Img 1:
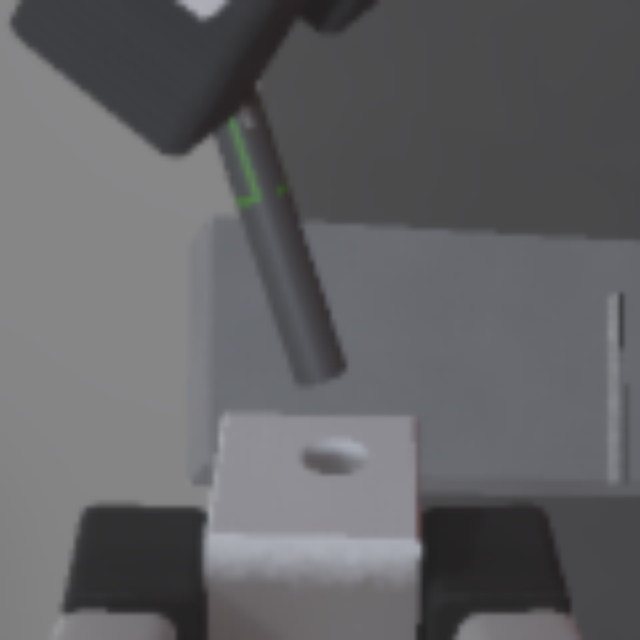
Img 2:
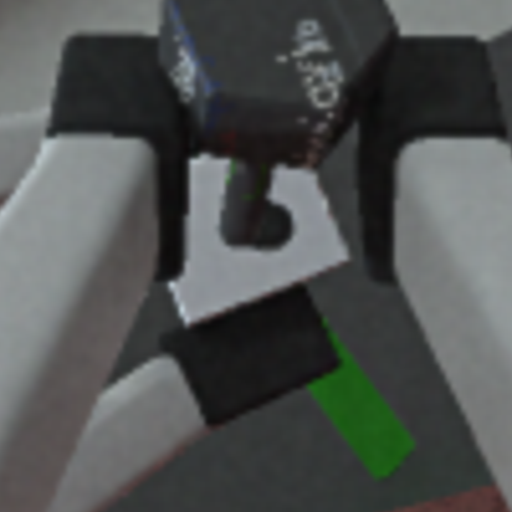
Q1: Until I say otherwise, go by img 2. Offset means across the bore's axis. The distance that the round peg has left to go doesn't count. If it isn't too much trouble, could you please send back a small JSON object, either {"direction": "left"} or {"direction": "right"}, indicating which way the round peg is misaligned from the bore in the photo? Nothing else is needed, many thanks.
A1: {"direction": "left"}
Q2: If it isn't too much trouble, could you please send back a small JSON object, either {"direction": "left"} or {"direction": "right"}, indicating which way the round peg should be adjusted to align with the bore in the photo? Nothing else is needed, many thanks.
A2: {"direction": "right"}
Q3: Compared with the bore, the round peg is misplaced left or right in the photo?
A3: Left
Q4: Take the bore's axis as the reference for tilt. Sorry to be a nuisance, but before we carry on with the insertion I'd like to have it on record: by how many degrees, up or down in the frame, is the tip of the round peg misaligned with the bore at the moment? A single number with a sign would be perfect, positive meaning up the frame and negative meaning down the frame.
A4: -21.0°
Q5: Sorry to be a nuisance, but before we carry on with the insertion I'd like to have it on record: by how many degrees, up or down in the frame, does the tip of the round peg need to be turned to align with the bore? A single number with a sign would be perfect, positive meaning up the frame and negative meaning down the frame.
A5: +21.0°
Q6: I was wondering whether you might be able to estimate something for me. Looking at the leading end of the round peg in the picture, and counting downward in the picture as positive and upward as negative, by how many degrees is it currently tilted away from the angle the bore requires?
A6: +21.0°
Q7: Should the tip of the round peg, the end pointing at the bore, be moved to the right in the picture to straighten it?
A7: Yes
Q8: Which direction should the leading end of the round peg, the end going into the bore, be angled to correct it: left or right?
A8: right
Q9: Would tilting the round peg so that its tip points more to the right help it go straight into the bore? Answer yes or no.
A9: yes
